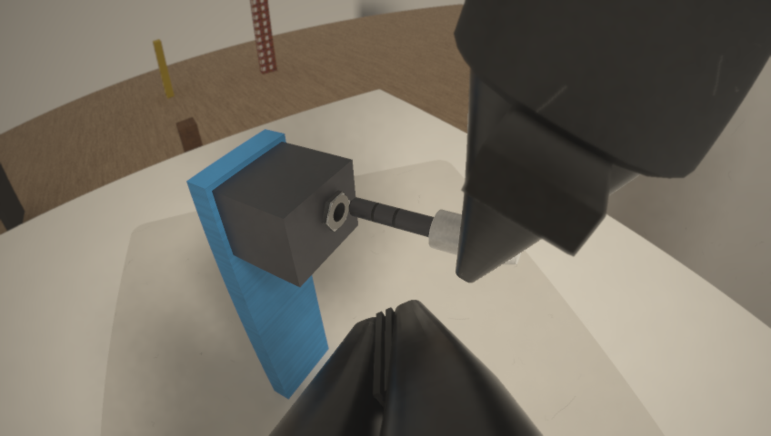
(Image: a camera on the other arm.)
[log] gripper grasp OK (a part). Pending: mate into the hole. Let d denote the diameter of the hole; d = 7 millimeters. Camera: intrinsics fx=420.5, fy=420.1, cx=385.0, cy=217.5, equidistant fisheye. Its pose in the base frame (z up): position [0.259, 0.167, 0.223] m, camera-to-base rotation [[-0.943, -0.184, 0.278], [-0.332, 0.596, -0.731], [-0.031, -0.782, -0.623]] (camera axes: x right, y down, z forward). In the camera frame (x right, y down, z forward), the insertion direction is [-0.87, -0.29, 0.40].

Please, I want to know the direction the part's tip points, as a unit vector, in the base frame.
[0.98, -0.17, -0.06]
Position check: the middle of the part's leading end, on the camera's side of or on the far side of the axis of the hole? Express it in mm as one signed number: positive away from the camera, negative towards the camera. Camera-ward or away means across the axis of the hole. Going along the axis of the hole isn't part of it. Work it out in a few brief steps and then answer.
Tip at [352, 206], hole at [339, 212]
Gap along the axis ≈ 6.2 mm
Pushed straight in, it lands at [337, 201]
Its miss has a component of 5.6 px towards the camera
Scale that way ≈ 1.48 px/mm
Offset = 5.6 / 1.48 = 3.8 mm
So: -3.8
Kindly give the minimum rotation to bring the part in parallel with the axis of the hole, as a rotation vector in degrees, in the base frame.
[-1, -3, 0]
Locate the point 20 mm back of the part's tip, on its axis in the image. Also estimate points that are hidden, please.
[406, 220]
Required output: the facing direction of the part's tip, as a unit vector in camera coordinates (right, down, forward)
[-0.87, -0.24, 0.43]
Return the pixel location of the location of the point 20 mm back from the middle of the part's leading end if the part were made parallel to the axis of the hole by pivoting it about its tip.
[406, 223]
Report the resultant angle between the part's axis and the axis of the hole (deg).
3
